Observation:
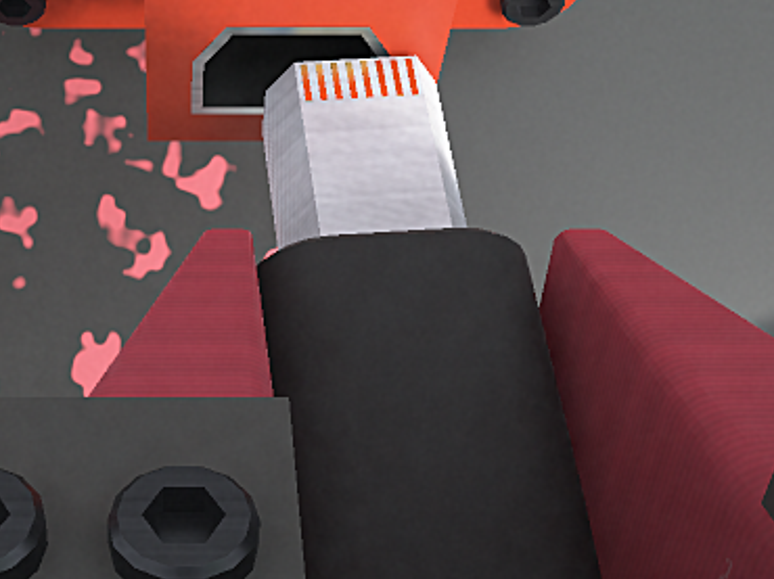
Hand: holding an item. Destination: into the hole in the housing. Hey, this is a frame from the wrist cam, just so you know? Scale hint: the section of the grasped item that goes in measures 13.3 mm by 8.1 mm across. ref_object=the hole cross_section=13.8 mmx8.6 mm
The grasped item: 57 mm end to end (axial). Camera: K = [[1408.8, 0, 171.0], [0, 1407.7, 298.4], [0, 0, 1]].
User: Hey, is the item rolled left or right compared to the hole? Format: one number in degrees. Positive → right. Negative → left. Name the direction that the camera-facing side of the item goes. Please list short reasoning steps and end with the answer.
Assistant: Across its tip, its midline runs from (264, 95) to (433, 86)
Matched to the hole, that would run from (264, 95) to (433, 86)
So it's rolled about 0°
So: 0
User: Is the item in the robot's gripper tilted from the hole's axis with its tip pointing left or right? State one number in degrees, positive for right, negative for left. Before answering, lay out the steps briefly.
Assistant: Tip at (349, 90)
30 mm back along its center line: (410, 438)
If it were straight, that would be at (377, 440)
The difference has a component of 32.7 px right
At about 15.06 px/mm, that's 32.7 / 15.06 = 2.2 mm
Its back end leans asin(2.2 / 30) = 4° that way, so its tip points left
So: -4
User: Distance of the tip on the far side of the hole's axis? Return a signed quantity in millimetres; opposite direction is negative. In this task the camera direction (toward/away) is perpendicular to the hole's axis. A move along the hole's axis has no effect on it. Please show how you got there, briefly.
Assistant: Tip at (349, 90), hole at (292, 71)
Gap along the axis ≈ 0.6 mm
Pushed straight in, it lands at (348, 84)
Its miss has a component of 17.7 px away from the camera
Scale that way ≈ 8.25 px/mm
Offset = 17.7 / 8.25 = 2.1 mm
So: 2.1
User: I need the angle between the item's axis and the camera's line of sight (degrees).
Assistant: 52°
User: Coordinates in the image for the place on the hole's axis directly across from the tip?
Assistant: (293, 78)
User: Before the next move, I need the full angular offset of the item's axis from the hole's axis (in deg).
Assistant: 4°
